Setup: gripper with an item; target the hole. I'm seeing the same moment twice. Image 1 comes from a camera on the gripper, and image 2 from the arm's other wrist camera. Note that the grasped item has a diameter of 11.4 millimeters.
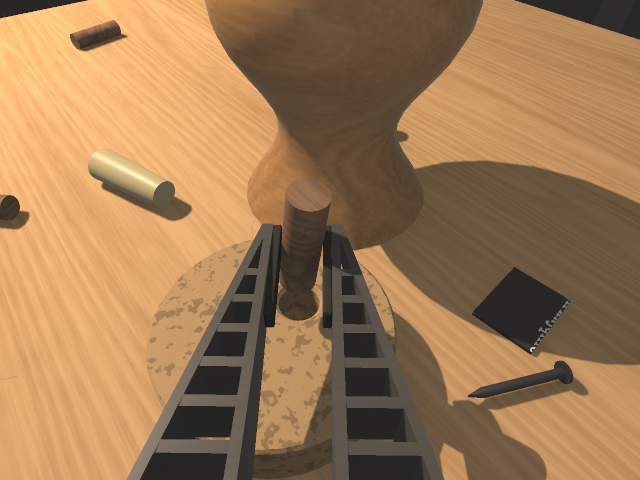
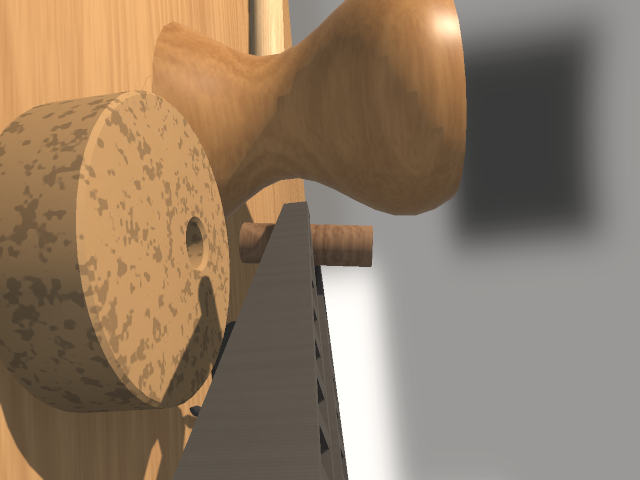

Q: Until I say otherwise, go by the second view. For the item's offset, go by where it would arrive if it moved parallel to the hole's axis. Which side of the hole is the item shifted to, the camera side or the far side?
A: The camera side, 1.0 mm.
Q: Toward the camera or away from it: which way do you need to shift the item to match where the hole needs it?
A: Away
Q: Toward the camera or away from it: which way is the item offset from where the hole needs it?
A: Toward
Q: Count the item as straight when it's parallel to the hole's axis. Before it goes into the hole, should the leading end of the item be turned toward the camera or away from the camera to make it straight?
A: away
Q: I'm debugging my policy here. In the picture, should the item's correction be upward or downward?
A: Upward
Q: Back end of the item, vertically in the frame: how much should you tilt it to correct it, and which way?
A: 7°, up
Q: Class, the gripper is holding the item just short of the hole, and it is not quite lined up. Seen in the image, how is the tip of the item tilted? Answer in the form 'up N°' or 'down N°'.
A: up 7°
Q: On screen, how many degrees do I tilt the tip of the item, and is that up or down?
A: 7°, down
